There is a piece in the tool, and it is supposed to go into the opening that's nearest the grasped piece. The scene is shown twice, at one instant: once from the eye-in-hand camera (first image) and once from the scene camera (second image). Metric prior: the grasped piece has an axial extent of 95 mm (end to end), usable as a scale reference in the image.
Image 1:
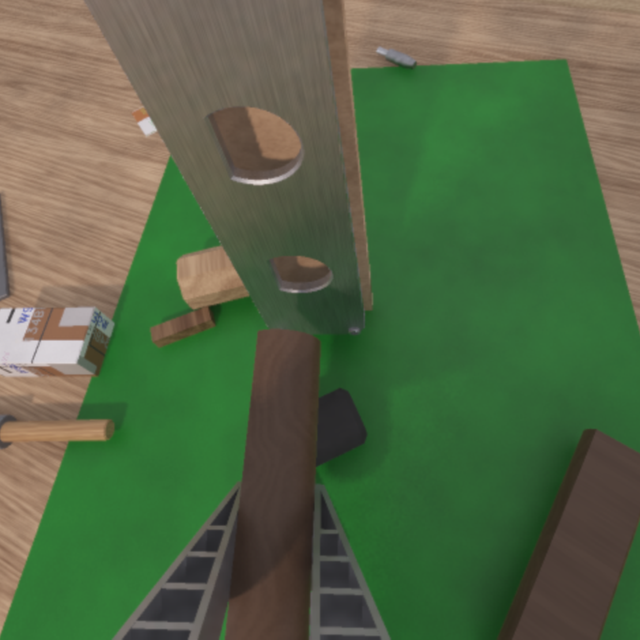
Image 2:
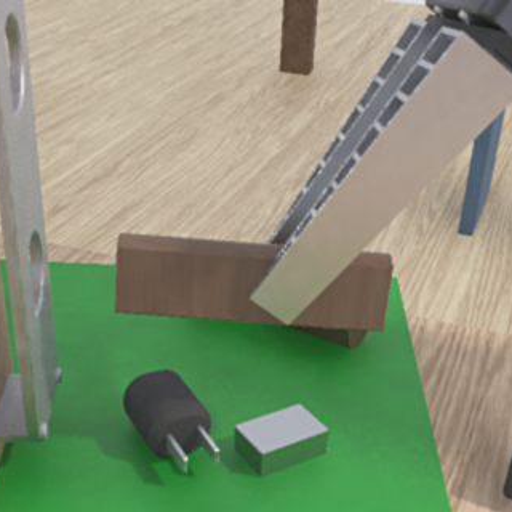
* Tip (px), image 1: (282, 342)
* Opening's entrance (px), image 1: (295, 275)
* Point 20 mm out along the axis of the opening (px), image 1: (291, 321)
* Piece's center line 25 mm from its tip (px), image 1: (276, 413)
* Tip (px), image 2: (117, 272)
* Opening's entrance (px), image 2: (36, 273)
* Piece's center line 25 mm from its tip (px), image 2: (189, 278)
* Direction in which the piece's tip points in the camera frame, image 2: [-1.00, -0.07, -0.06]
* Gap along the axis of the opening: 29 mm
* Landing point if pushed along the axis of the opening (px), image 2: (34, 271)
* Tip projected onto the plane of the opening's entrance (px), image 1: (288, 273)
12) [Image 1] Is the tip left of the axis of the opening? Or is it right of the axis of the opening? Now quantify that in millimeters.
3 mm left
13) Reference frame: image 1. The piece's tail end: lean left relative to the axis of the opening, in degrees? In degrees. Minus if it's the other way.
0
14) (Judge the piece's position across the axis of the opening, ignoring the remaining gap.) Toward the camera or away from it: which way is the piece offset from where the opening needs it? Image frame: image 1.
Toward
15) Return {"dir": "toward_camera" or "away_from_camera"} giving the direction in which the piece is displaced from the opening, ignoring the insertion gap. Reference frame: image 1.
{"dir": "toward_camera"}
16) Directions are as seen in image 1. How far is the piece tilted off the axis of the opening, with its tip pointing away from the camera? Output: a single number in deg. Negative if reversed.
-3
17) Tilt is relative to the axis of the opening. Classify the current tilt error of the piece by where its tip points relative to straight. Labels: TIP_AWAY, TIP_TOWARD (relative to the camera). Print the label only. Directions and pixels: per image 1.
TIP_TOWARD
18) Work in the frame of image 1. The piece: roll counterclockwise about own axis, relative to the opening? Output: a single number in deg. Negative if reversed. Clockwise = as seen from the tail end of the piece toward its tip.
-9
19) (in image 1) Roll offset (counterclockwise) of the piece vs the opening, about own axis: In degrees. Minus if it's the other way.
-9
